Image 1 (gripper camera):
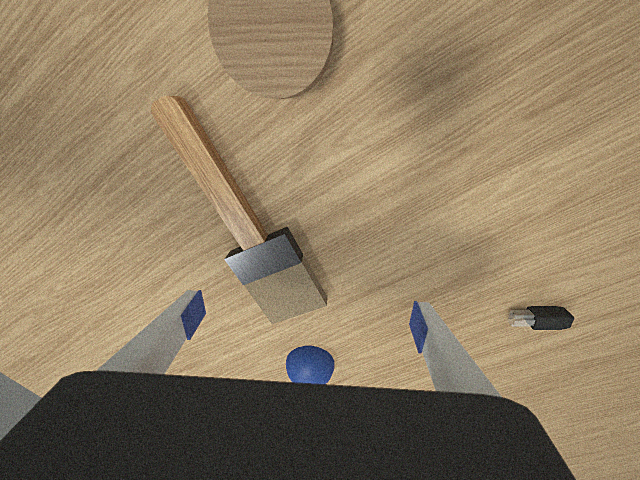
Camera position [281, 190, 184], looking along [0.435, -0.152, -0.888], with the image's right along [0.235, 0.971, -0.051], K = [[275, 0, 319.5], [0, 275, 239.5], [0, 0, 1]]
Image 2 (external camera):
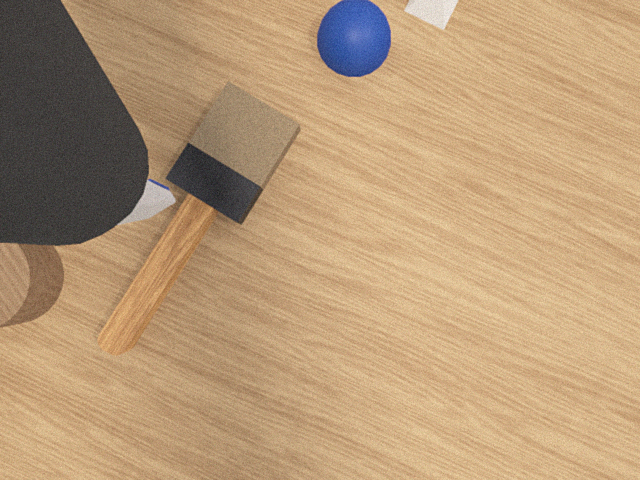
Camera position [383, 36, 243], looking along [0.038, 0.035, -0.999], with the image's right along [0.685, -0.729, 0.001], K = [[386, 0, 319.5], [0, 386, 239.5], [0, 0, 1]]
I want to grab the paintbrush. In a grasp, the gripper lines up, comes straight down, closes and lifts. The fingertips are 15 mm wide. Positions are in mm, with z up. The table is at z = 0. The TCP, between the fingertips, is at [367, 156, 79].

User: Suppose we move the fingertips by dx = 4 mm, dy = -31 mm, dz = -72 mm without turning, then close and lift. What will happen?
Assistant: It's held firmly, and lifts cleanly.
